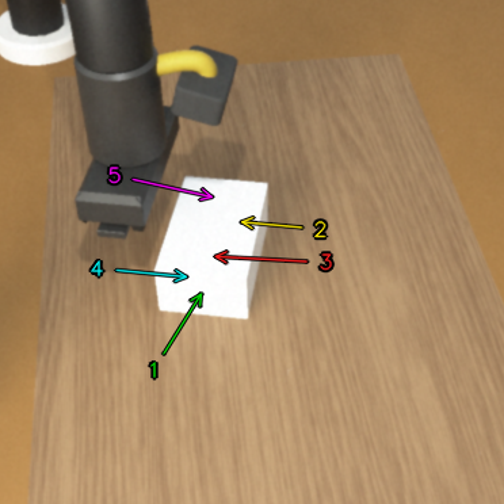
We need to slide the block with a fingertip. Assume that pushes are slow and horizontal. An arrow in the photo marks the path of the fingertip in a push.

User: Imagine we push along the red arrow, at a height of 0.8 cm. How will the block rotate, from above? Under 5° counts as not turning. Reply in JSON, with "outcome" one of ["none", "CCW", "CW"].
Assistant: {"outcome": "none"}
